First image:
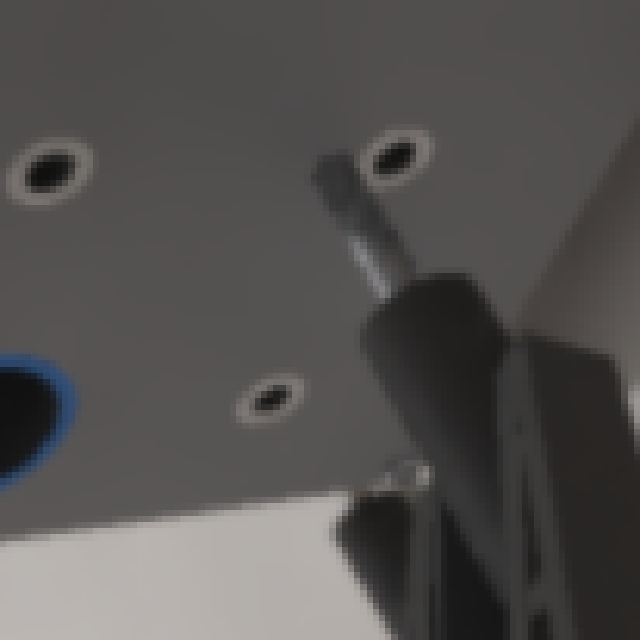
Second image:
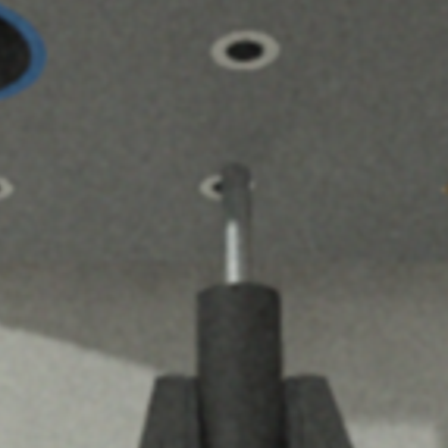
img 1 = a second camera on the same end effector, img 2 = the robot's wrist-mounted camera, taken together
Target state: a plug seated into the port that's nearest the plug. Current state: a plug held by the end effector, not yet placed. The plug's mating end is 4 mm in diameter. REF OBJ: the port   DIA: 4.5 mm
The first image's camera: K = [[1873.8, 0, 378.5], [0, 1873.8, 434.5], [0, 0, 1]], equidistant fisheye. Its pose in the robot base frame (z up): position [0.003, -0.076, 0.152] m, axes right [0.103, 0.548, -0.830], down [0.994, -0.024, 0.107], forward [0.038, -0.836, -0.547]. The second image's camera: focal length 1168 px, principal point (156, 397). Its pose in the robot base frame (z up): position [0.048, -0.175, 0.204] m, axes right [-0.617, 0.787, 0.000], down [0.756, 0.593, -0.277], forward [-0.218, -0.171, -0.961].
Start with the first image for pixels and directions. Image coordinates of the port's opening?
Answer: (394, 158)
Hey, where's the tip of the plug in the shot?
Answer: (330, 164)
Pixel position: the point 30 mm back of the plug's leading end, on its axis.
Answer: (486, 432)
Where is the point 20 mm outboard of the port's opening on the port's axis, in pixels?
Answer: (496, 325)
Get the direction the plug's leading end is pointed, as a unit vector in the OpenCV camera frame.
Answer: [-0.42, -0.77, 0.49]
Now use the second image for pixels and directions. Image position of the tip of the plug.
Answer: (235, 168)
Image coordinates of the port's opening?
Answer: (227, 187)
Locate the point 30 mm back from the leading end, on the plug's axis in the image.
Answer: (240, 389)
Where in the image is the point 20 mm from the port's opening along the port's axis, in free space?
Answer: (229, 324)
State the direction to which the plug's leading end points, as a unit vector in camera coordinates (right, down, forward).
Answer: [0.00, -0.96, 0.28]
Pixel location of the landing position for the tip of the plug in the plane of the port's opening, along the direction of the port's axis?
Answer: (235, 161)
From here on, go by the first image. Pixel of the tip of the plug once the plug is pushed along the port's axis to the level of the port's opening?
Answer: (324, 155)
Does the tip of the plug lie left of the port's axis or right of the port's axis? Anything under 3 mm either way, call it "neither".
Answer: left
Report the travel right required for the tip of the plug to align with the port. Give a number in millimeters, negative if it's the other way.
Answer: +5.1
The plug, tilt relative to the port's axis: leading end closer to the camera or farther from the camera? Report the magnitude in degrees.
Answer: 0°
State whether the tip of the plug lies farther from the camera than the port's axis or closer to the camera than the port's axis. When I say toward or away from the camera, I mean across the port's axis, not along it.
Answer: closer
